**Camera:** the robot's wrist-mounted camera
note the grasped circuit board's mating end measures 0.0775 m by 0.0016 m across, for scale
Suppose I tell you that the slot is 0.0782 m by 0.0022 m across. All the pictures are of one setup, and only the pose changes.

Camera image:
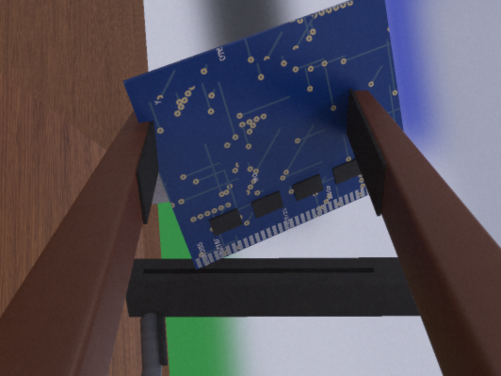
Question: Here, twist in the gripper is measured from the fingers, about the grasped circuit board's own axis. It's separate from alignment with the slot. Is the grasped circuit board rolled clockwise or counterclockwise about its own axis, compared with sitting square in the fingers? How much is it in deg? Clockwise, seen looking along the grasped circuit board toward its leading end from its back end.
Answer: counterclockwise, 17 degrees
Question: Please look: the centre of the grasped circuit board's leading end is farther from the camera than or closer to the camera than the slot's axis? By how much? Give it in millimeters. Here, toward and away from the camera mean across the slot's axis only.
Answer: farther, 3.8 mm
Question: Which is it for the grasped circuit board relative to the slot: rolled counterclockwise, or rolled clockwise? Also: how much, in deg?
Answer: counterclockwise, 20 degrees
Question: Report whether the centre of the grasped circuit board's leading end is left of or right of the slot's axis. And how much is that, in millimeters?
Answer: right, 16.1 mm
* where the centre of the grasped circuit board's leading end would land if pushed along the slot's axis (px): (305, 263)

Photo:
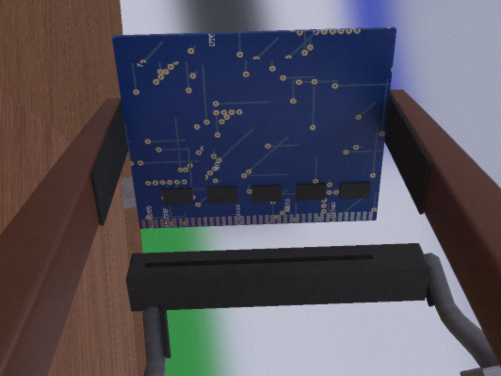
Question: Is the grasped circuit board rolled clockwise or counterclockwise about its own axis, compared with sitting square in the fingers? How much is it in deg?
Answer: 0 degrees
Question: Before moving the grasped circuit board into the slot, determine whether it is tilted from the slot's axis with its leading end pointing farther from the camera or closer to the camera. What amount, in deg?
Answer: 0 degrees
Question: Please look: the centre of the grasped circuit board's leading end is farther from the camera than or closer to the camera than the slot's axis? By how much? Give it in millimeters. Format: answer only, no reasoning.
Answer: 0.0 mm
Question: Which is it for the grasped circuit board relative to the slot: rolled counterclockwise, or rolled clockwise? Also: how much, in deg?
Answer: 0 degrees
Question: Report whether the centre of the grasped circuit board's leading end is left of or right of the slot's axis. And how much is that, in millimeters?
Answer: 0.0 mm
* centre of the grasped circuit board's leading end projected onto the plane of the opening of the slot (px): (259, 261)

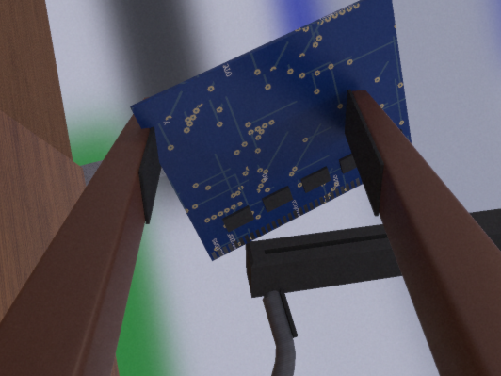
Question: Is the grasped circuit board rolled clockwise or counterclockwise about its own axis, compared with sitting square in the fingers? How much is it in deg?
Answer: counterclockwise, 20 degrees
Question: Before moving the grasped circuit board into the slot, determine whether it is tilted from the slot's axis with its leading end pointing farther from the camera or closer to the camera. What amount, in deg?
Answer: farther, 11 degrees
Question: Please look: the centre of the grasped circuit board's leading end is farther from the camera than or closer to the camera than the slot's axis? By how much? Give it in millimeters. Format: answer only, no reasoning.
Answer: closer, 7.9 mm
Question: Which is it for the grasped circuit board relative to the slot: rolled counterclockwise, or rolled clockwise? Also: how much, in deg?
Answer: counterclockwise, 11 degrees
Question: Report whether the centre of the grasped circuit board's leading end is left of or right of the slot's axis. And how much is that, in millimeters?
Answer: left, 20.2 mm
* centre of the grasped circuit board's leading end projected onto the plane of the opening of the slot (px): (312, 245)
